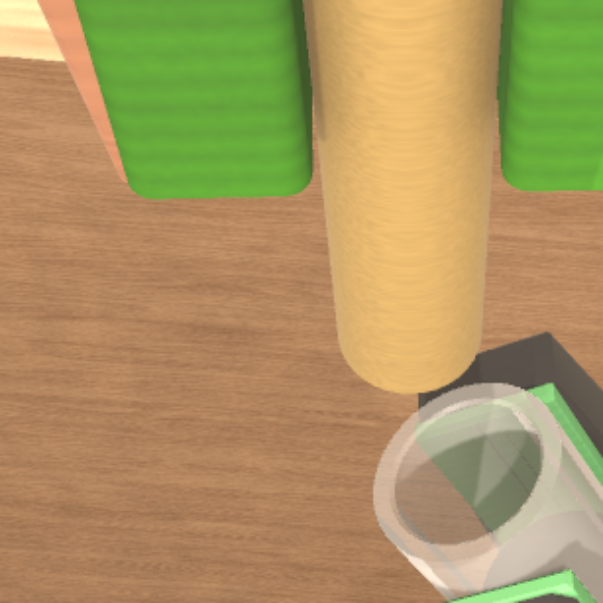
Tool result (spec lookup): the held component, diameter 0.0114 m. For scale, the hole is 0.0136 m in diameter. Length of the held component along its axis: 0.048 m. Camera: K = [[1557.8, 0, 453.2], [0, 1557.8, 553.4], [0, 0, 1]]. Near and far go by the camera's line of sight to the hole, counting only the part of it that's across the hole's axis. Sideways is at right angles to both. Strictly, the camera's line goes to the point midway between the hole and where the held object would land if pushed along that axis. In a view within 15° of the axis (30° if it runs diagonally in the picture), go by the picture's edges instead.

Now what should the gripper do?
Tilt the held component's rear end 17.2° left and 20.2° to the far side, pivoting on its tip. Move the held component 4 mm left and 3 mm to the near side. Then slide it straight in.
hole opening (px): (465, 470)
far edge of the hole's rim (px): (428, 422)
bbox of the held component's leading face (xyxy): [338, 268, 481, 393]
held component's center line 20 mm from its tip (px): (406, 177)
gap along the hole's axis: 14 mm
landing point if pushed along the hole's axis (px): (478, 420)
